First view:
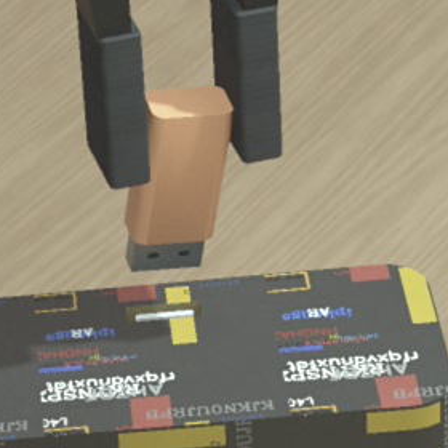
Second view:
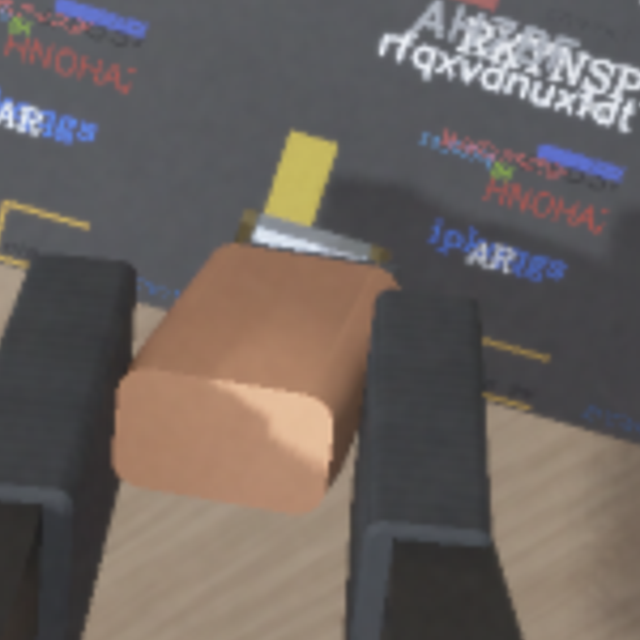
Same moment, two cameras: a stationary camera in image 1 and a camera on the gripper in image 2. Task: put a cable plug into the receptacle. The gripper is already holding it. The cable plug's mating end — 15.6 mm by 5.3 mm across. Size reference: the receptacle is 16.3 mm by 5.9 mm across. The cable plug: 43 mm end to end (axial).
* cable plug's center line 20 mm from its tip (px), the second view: x=278, y=345
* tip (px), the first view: x=162, y=262
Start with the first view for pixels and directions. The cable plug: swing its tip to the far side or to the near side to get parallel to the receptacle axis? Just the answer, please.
near side
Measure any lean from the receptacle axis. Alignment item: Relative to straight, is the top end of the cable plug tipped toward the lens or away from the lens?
The top end is tipped 5.7° toward the lens.
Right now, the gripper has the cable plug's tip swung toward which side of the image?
Left
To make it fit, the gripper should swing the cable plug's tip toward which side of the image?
Right
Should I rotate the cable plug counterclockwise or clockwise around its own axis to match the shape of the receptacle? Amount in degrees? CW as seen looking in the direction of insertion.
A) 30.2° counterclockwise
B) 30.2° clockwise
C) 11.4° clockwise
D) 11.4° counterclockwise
C
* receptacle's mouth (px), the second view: x=311, y=253
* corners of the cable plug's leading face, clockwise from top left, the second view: x=243, y=239, x=400, y=264, x=393, y=315, x=237, y=289
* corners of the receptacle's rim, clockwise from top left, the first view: x=126, y=307, x=200, y=300, x=202, y=315, x=128, y=322
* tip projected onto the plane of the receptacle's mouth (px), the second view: x=325, y=207
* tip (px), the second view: x=318, y=277
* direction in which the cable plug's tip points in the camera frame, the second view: [0.12, -0.27, 0.96]
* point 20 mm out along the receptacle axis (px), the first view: x=159, y=235
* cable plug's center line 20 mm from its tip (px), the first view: x=174, y=188
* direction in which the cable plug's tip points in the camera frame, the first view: [-0.05, 0.77, 0.63]
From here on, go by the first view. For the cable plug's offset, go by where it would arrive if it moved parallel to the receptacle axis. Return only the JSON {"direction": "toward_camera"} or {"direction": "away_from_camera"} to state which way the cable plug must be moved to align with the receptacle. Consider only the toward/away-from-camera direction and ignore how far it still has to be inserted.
{"direction": "away_from_camera"}
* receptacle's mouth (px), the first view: x=164, y=311
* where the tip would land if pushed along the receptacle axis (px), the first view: x=166, y=325
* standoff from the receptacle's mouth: 16.5 mm
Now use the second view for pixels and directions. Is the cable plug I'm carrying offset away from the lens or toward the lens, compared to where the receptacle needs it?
It's offset toward the lens.
